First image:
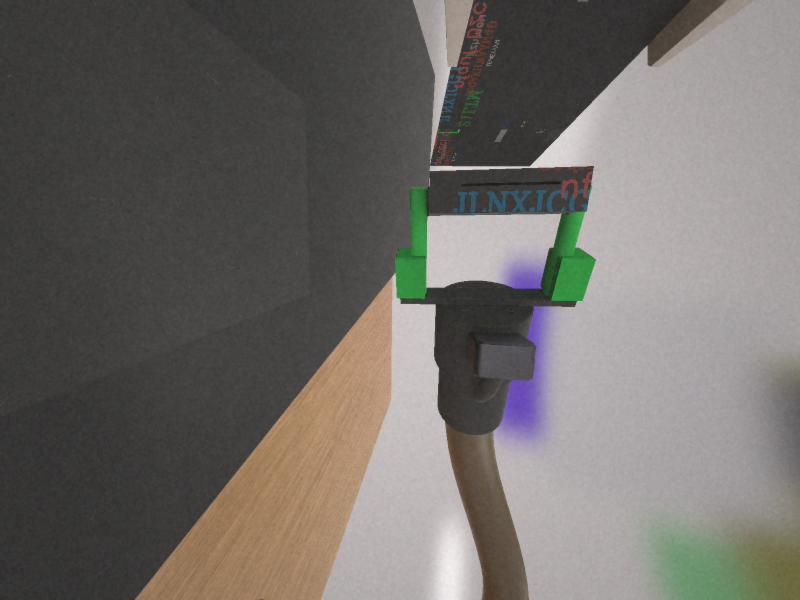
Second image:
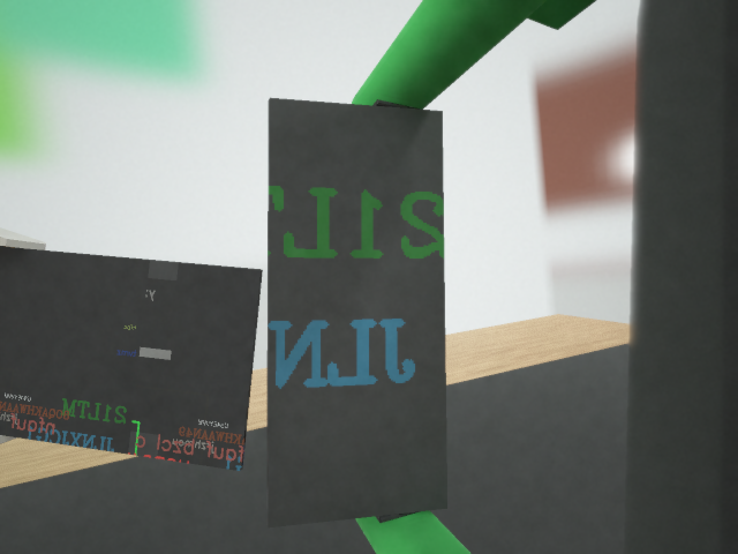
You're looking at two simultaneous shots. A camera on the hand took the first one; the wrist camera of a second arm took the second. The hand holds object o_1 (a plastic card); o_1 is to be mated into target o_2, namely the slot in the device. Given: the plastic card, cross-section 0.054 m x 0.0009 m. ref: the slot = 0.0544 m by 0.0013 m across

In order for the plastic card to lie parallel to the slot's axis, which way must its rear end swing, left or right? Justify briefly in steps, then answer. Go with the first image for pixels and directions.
Leading end at (479, 165)
50 mm back along its center line: (519, 98)
If it were straight, that would be at (504, 137)
The difference has a component of 13.2 px right
At about 2.84 px/mm, that's 13.2 / 2.84 = 4.6 mm
Its rear end leans asin(4.6 / 50) = 5° that way, so its leading end points left
Answer: Left
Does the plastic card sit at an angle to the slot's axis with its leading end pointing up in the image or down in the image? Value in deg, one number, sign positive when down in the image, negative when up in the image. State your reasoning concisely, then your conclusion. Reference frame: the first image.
Leading end at (479, 165)
50 mm back along its center line: (519, 98)
If it were straight, that would be at (504, 137)
The difference has a component of 40.1 px up in the image
At about 3.13 px/mm, that's 40.1 / 3.13 = 12.8 mm
Its rear end leans asin(12.8 / 50) = 15° that way, so its leading end points down in the image
Answer: 15
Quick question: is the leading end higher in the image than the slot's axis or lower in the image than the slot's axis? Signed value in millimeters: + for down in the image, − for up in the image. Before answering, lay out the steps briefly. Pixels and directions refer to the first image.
Leading end at (479, 165), slot at (510, 183)
Gap along the axis ≈ 6.7 mm
Pushed straight in, it lands at (477, 168)
Its miss has a component of 16.2 px up in the image
Scale that way ≈ 1.92 px/mm
Offset = 16.2 / 1.92 = 8.4 mm
Answer: -8.4
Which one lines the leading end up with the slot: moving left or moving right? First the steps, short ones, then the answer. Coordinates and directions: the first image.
Leading end at (479, 165), slot at (510, 183)
Gap along the axis ≈ 6.7 mm
Pushed straight in, it lands at (477, 168)
Its miss has a component of 34.0 px left
Scale that way ≈ 1.82 px/mm
Offset = 34.0 / 1.82 = 18.7 mm
Answer: Right
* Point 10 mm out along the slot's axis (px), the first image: (515, 180)
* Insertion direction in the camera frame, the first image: [0.10, -0.26, 0.96]
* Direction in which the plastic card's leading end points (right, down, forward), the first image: [0.00, 0.00, 1.00]
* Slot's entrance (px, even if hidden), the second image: (274, 300)
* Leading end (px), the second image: (252, 368)
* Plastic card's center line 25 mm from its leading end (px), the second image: (166, 358)
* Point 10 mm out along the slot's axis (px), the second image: (233, 300)
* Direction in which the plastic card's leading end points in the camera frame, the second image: [0.99, 0.09, -0.10]
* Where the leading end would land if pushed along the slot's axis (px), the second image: (277, 367)
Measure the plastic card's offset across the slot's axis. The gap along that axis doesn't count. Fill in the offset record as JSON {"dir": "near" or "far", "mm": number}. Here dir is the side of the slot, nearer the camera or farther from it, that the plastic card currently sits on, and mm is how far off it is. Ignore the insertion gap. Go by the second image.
{"dir": "far", "mm": 10.8}
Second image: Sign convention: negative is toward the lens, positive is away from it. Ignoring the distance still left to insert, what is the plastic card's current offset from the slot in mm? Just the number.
10.8
